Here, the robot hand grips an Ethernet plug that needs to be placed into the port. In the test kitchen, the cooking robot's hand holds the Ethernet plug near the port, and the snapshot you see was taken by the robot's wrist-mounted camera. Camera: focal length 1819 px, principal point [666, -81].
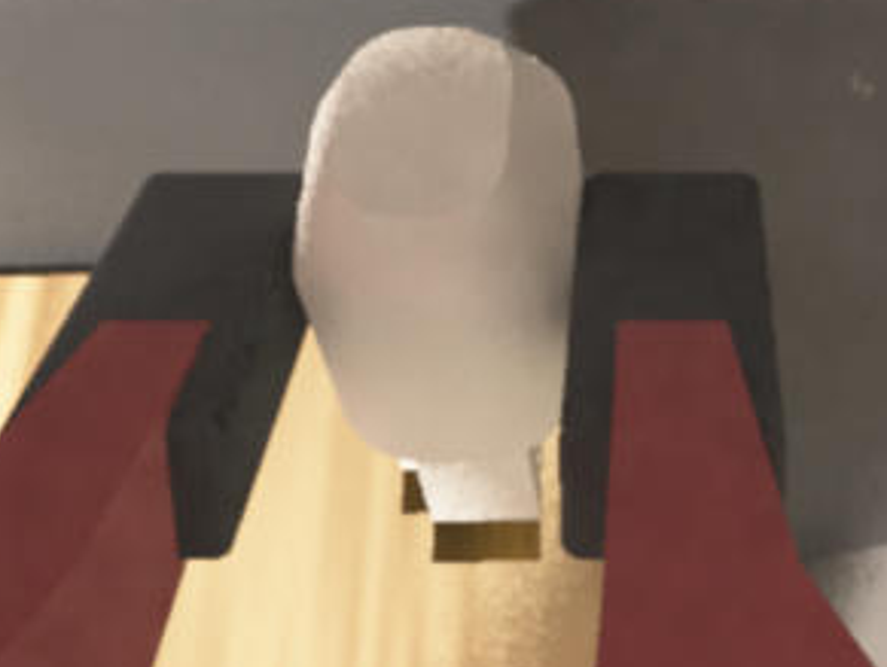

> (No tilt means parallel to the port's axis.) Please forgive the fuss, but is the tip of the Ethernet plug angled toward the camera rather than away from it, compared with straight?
Yes
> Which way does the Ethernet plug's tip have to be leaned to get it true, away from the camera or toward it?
Away
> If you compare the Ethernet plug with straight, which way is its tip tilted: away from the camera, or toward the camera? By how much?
Toward the camera, 3 degrees
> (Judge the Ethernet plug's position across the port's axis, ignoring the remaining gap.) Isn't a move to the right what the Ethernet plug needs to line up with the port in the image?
No
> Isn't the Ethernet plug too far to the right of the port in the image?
Yes
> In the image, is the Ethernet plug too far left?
No
